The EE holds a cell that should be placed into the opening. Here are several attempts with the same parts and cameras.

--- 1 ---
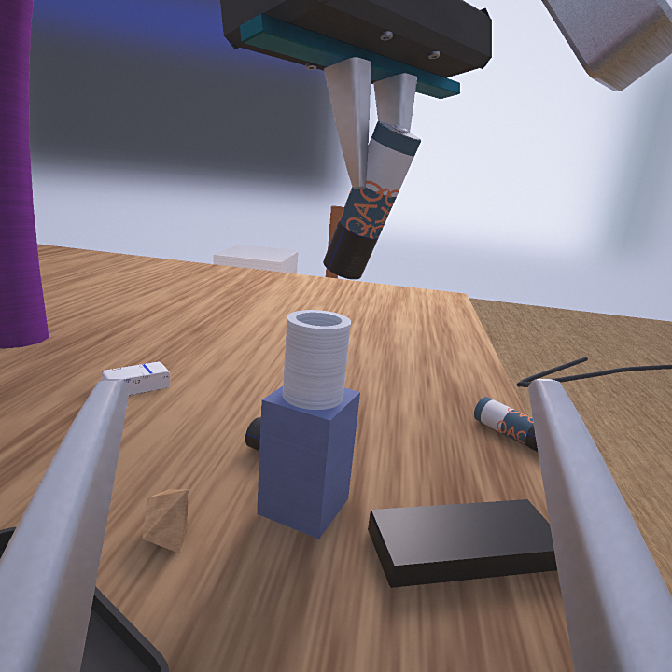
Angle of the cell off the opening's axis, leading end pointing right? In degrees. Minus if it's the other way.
-16
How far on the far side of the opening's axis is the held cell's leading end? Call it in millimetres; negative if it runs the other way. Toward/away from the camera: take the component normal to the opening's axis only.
10.4
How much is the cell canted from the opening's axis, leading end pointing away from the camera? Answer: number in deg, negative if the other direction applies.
13
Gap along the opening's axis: 24.1 mm

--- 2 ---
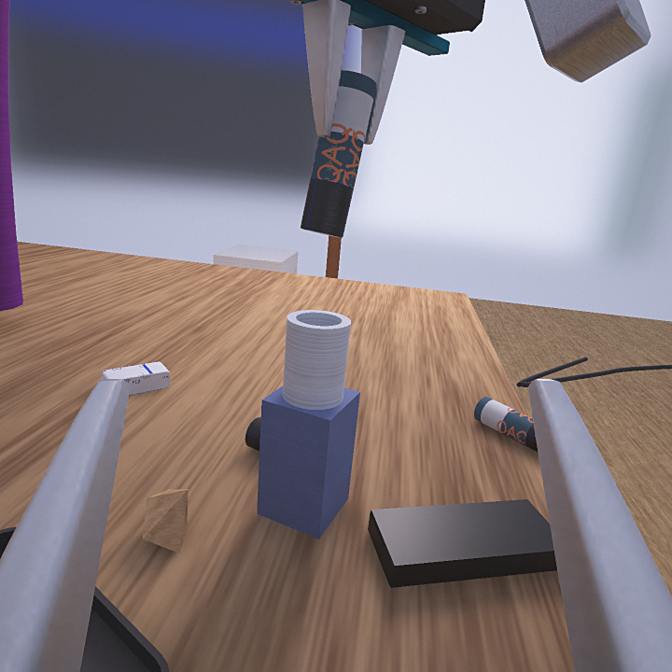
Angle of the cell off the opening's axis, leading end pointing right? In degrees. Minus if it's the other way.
-8
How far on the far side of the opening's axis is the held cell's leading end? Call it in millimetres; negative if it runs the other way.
2.2
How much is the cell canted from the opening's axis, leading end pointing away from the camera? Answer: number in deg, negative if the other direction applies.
-8
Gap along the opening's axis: 42.0 mm

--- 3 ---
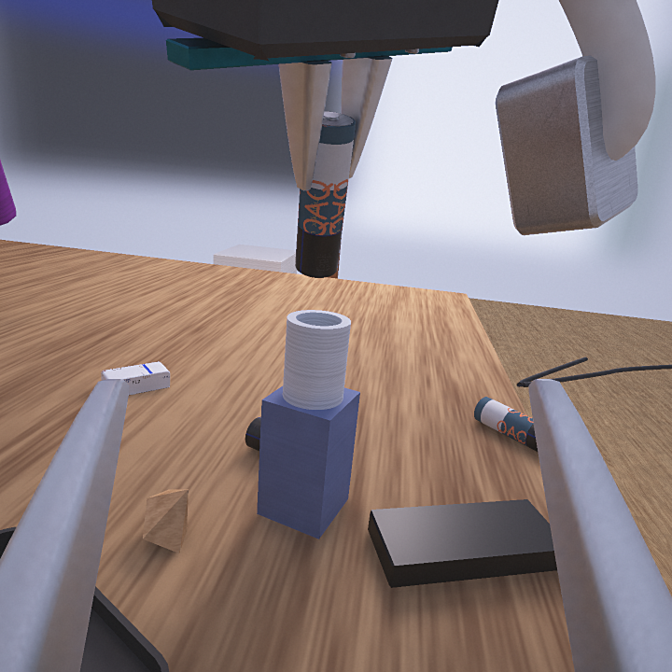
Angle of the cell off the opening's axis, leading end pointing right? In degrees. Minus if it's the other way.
-1
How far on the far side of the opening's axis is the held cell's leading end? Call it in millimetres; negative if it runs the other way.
4.9
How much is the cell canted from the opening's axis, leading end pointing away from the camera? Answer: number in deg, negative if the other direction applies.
21
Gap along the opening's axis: 25.1 mm

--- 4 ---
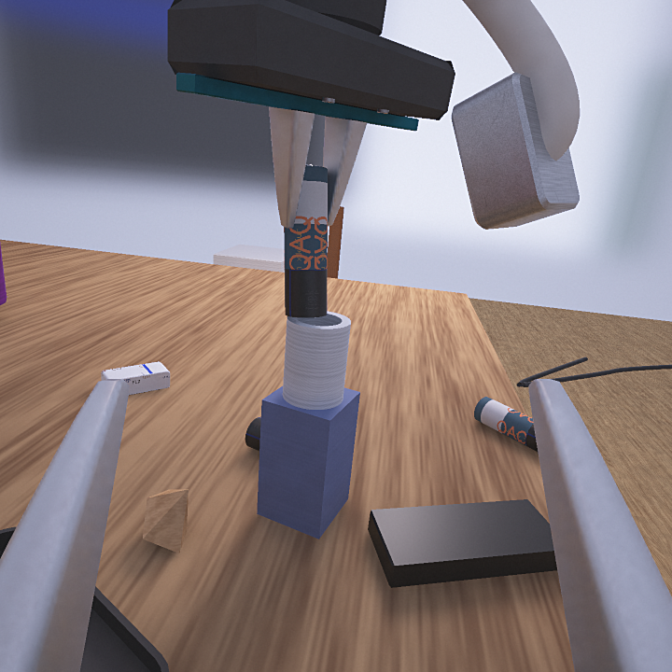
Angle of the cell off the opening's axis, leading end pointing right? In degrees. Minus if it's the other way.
4
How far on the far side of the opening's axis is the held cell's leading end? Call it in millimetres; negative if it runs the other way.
-0.3
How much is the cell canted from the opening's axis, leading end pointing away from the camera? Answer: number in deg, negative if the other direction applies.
-8
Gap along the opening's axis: 1.6 mm

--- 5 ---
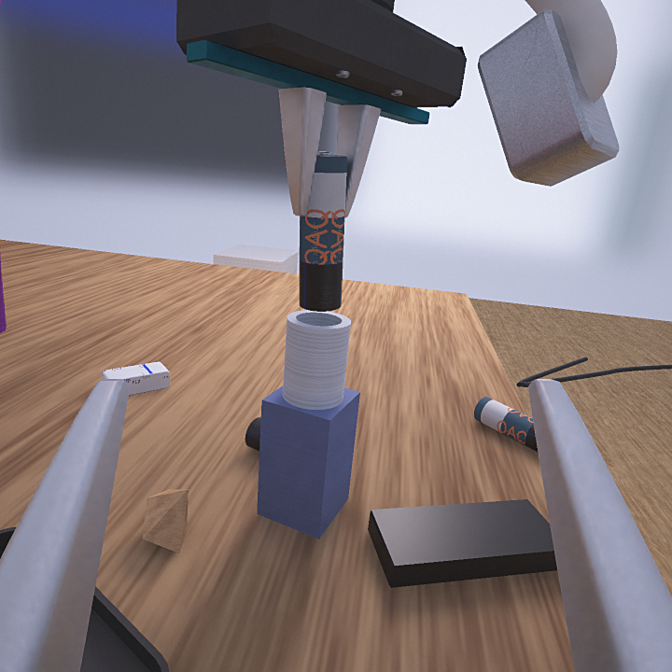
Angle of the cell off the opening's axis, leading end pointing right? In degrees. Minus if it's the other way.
3
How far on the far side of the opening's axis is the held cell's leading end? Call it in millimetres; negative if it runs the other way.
-0.2
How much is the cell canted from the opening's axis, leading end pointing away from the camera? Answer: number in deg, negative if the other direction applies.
3
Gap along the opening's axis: 7.1 mm

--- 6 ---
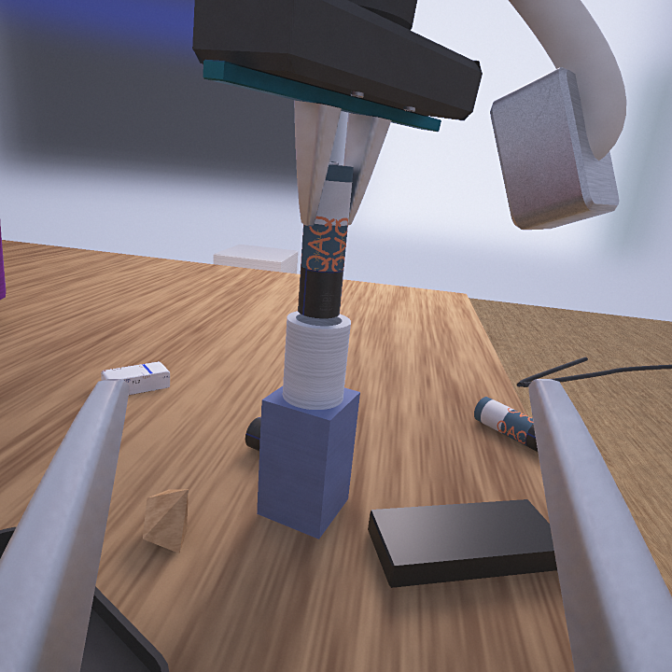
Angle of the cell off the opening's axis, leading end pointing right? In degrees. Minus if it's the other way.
0
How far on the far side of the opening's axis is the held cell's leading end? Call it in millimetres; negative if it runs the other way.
-0.7
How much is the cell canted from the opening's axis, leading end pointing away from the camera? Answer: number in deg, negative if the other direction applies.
0
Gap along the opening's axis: 3.3 mm

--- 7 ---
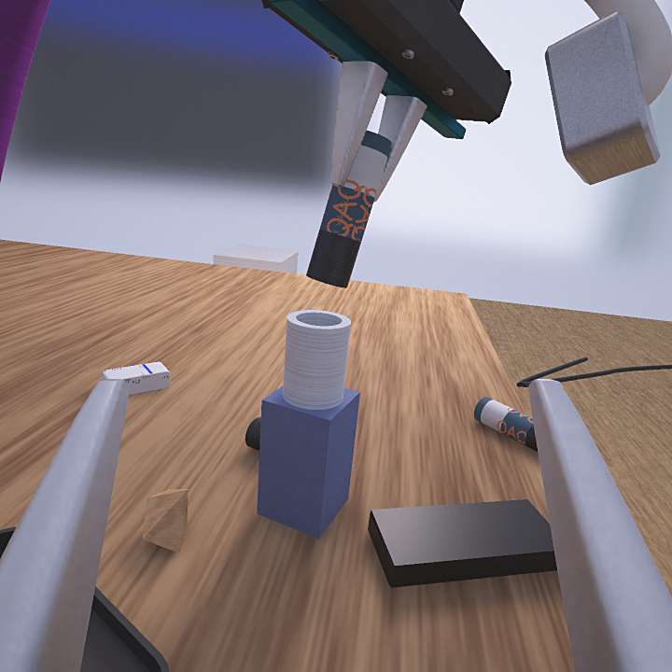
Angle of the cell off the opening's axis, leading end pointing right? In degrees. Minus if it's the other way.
-12
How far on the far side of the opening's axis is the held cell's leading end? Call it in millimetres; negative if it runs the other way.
-1.6
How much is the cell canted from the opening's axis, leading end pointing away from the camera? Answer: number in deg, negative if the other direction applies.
-7
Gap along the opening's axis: 19.4 mm

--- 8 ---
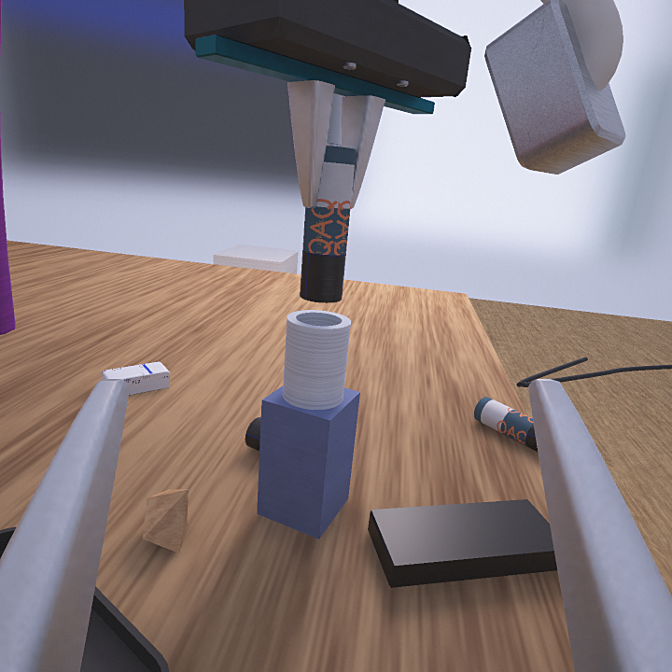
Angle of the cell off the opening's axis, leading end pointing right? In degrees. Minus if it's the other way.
0
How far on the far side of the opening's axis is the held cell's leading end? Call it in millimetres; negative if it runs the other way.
0.0
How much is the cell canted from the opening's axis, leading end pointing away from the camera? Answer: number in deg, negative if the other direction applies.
0
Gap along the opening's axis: 10.9 mm
